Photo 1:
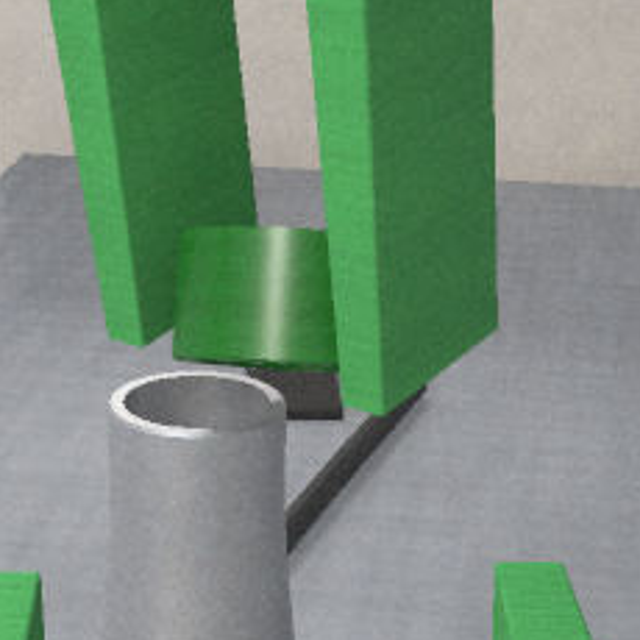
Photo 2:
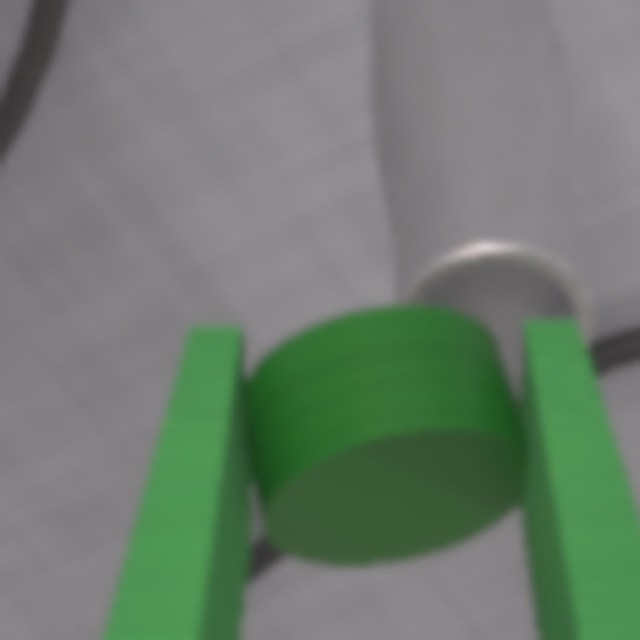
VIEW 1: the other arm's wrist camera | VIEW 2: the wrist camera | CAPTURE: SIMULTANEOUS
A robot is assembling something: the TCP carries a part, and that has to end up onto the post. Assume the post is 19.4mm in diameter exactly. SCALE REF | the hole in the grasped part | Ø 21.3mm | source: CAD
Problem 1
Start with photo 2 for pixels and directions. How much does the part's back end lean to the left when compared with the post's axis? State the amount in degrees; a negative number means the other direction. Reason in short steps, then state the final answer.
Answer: Leading end at (371, 380)
10 mm back along its center line: (392, 471)
If it were straight, that would be at (371, 450)
The difference has a component of 18.9 px to the right
At about 11.0 px/mm, that's 18.9 / 11.0 = 1.7 mm
Its back end leans asin(1.7 / 10) = 10° that way, so its leading end points to the left
=> -10

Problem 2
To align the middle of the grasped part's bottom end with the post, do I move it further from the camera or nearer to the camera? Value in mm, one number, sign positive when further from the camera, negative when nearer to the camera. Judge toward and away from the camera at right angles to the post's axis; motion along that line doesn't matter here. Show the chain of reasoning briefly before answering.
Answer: Photo 2: leading end at (371, 380), post at (495, 327)
Photo 1: leading end at (294, 367), post at (196, 400)
Let g be the gap along the axis, d the offset away from photo 2's camera, and s the offset to the right in photo 2
s ≈ -12.3 mm
In photo 2 it looks 3.7 mm out along the axis: 0.61 g + 0.79 d + 0.05 s = 3.7
In photo 1 it looks 3.4 mm out along the axis: 0.93 g + 0.29 d + 0.22 s = 3.4
Solving: g = 6.4 mm, d = 0.5 mm
=> -0.5

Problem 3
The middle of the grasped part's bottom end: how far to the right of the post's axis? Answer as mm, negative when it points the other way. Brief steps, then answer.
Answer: Leading end at (371, 380), post at (495, 327)
Gap along the axis ≈ 6.4 mm
Pushed straight on, it lands at (370, 339)
Its miss has a component of 125.7 px to the left
Scale that way ≈ 10.25 px/mm
Offset = 125.7 / 10.25 = 12.3 mm
=> -12.3

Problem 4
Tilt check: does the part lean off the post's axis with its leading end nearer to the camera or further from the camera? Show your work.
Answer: If it were straight, the part would be seen about 39° from end-on
It's seen about 59° from end-on
Its back end leans 59 - 39 = 20° further from the camera, so its leading end points nearer to the camera
=> nearer
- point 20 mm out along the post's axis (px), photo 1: (196, 222)
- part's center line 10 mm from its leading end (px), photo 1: (299, 271)
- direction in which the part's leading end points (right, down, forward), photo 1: [-0.06, 1.00, -0.02]
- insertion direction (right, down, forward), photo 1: [-0.01, 0.94, 0.35]
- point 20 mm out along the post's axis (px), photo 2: (510, 465)
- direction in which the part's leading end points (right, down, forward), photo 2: [-0.20, -0.77, 0.61]
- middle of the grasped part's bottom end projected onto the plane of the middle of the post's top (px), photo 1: (293, 424)
